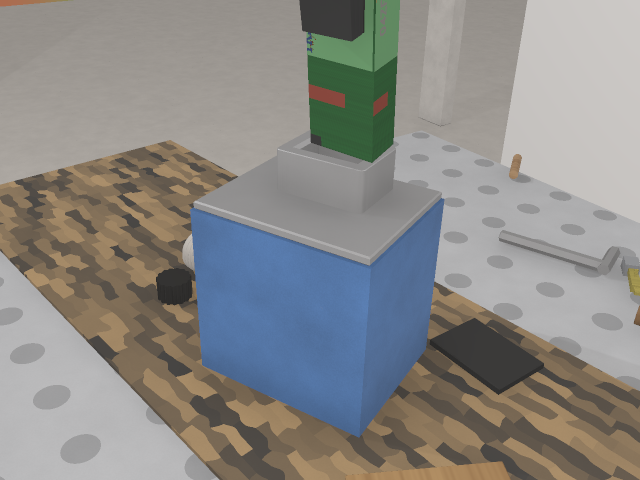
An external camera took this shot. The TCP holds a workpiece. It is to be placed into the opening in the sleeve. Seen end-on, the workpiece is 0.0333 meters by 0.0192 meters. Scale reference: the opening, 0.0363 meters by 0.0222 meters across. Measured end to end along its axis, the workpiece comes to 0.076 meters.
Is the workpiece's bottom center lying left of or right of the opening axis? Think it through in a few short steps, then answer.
Bottom at (351, 143), opening at (337, 147)
Gap along the axis ≈ 21.6 mm
Pushed straight in, it lands at (349, 186)
Its miss has a component of 14.4 px right
Scale that way ≈ 1.95 px/mm
Offset = 14.4 / 1.95 = 7.4 mm
Final answer: Right

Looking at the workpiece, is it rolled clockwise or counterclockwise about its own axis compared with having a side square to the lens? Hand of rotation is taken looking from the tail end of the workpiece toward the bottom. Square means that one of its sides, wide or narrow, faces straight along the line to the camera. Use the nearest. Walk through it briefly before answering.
Across its bottom, its midline runs from (322, 134) to (382, 153)
Square to the camera, that would run from (316, 143) to (387, 143)
So it's rolled about 32° clockwise
Final answer: Clockwise

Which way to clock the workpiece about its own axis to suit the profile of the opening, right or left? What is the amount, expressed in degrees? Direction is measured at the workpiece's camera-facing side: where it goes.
Right, 3°

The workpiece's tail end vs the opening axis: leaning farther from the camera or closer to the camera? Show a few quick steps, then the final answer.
Bottom at (351, 143)
30 mm back along its center line: (352, 84)
If it were straight, that would be at (355, 80)
The difference has a component of 3.2 px closer to the camera
At about 0.66 px/mm, that's 3.2 / 0.66 = 4.8 mm
Its tail end leans asin(4.8 / 30) = 9° that way, so its bottom points farther from the camera
Final answer: Closer

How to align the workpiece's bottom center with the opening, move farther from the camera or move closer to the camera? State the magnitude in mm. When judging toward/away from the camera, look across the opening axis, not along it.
Farther, 48.5 mm

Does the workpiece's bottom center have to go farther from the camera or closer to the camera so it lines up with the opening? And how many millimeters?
Farther, 48.5 mm

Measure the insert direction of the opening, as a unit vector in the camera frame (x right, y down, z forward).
[-0.03, 0.88, 0.48]

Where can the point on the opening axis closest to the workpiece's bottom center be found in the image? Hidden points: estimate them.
(338, 109)

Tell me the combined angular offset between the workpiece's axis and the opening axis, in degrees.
10°
